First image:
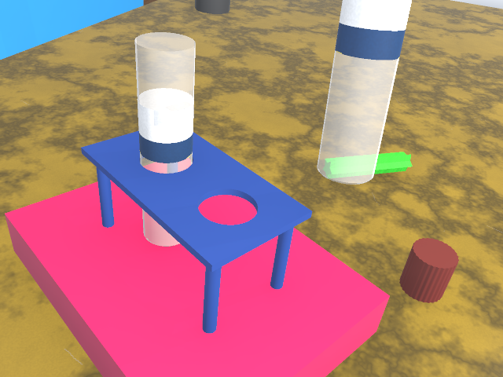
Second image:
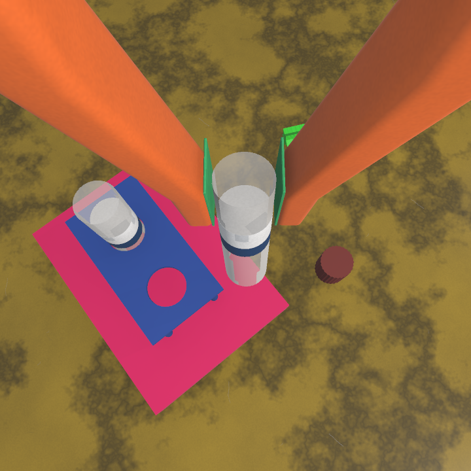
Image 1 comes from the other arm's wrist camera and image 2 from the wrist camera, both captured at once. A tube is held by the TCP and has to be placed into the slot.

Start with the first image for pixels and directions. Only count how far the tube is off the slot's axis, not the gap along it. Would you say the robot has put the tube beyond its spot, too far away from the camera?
Yes

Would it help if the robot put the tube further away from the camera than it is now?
No

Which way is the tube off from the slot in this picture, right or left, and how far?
Right, 37.9 mm

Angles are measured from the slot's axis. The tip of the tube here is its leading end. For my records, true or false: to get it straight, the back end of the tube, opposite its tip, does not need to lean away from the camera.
True

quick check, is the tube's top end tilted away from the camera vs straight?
yes

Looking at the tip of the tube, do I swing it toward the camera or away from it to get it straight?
Away

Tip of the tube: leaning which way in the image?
Right
